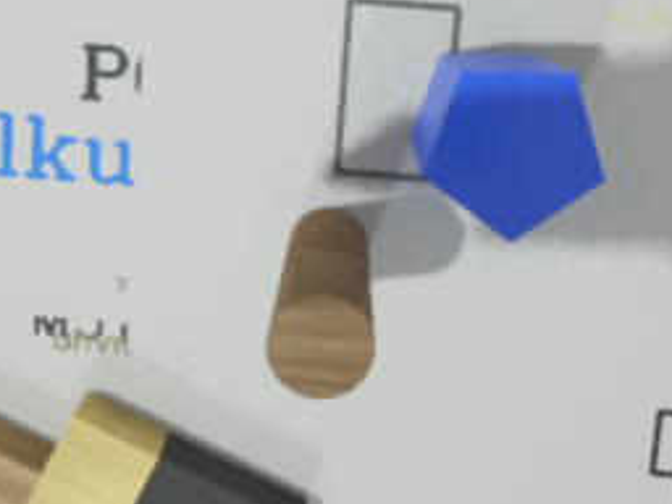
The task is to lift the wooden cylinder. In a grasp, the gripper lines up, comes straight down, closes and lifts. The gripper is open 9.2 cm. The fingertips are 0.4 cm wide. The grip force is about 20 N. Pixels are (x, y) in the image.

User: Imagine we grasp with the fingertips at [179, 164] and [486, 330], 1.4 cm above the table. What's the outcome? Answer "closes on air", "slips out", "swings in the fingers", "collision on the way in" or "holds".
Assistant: holds
